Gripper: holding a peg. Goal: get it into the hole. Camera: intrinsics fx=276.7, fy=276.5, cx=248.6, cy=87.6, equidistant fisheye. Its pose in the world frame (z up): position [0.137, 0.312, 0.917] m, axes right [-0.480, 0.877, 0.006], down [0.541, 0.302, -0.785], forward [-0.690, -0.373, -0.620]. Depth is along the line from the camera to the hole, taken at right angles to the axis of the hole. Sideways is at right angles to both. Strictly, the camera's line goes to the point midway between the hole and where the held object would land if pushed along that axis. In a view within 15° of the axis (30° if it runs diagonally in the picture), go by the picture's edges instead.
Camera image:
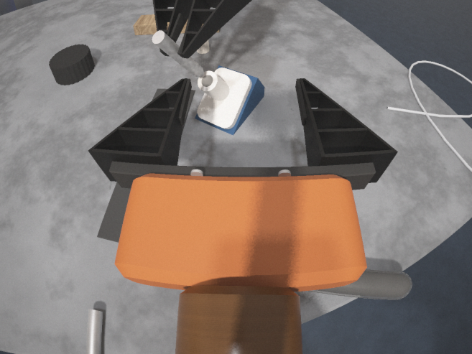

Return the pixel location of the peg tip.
(200, 73)
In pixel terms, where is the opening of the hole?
(207, 80)
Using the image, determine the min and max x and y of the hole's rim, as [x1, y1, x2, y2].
[201, 74, 212, 86]
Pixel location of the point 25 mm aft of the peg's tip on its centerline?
(185, 60)
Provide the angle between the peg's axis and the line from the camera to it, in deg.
34.3
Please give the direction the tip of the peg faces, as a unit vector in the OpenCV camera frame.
[0.28, 0.32, 0.91]
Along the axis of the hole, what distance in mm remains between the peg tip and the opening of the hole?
8 mm
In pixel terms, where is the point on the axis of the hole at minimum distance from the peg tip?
(202, 77)
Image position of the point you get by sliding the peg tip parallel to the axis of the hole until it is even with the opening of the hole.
(205, 77)
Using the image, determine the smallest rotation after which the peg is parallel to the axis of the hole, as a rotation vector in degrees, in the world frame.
[0, 1, 0]
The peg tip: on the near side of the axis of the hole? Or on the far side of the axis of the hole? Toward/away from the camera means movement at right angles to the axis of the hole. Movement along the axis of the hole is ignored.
far side
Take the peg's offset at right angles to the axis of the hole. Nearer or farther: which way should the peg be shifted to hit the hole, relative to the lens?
Nearer
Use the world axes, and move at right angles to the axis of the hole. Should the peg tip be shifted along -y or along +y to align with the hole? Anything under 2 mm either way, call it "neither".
+y
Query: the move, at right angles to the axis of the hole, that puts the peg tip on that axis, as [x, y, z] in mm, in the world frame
[1.7, 2.9, -1.2]
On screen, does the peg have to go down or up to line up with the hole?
Down
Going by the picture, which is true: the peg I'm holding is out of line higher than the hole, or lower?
higher
